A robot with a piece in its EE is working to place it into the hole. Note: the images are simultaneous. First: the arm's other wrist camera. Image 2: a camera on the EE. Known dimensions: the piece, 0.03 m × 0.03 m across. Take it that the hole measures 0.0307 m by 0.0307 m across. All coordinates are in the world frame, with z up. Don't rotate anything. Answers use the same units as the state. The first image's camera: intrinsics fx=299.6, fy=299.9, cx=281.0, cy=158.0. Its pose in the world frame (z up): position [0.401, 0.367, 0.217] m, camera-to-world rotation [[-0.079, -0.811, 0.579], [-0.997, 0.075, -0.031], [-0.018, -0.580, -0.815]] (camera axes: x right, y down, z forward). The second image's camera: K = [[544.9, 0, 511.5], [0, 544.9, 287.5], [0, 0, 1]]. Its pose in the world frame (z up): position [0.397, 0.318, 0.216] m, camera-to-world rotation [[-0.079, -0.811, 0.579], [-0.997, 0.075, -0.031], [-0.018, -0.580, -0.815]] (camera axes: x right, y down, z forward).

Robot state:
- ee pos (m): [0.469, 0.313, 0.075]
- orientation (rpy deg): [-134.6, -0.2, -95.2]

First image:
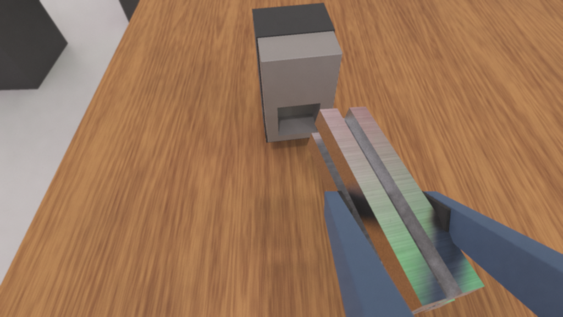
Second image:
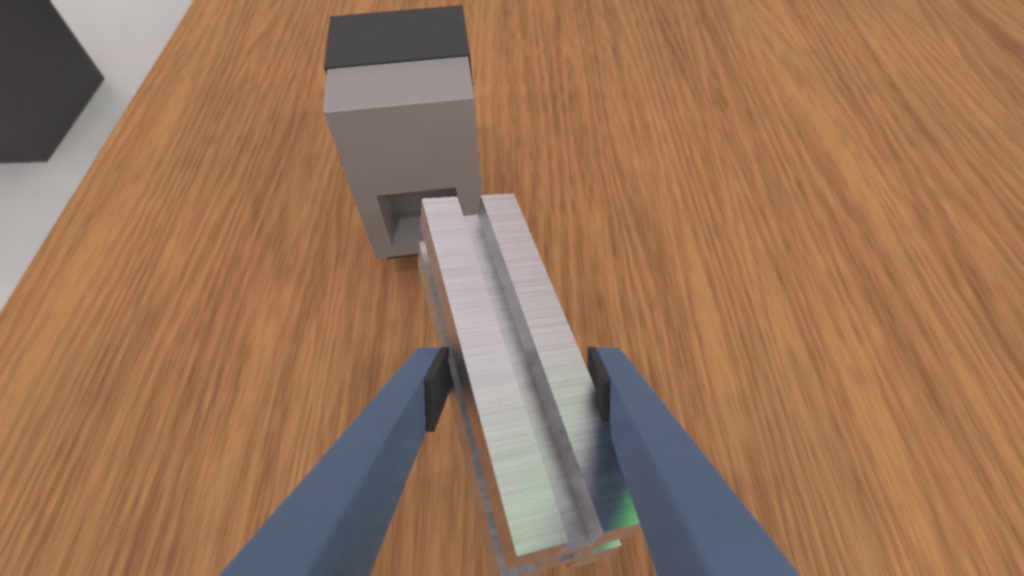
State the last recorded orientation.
[-134.6, -0.2, -95.2]
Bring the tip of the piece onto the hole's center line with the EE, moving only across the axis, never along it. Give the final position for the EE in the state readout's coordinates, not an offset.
[0.468, 0.330, 0.049]
